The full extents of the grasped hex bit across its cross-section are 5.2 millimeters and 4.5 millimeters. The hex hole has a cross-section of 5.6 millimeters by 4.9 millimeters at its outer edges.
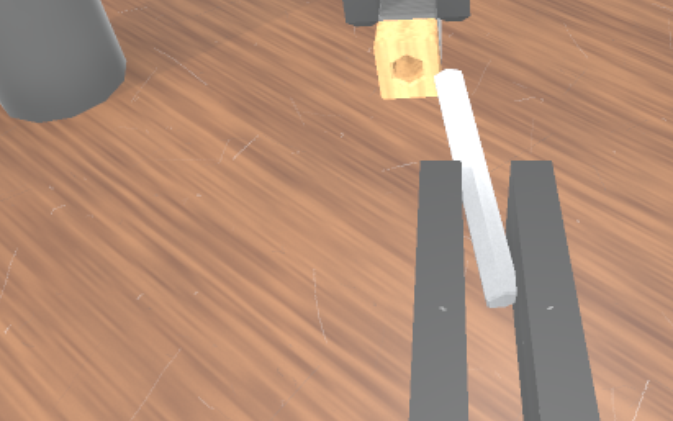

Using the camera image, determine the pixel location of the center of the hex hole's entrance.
(408,71)
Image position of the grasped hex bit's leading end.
(448,77)
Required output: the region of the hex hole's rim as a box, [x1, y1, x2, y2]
[392, 57, 423, 84]
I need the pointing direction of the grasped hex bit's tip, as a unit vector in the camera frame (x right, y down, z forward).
[-0.20, -0.78, 0.59]
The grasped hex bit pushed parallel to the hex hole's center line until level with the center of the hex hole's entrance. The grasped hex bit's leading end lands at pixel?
(448,69)
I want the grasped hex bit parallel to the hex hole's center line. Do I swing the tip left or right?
right
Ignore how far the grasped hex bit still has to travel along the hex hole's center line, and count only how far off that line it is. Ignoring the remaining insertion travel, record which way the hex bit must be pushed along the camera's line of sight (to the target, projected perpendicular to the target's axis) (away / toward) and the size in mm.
Away, 1 mm
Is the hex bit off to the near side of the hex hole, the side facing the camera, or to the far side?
near
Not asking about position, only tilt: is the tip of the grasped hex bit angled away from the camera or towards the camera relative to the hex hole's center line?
towards
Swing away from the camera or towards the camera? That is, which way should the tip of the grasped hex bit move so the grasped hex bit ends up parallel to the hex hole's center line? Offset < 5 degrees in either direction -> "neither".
away
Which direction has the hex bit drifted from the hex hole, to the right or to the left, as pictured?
It has drifted to the right.
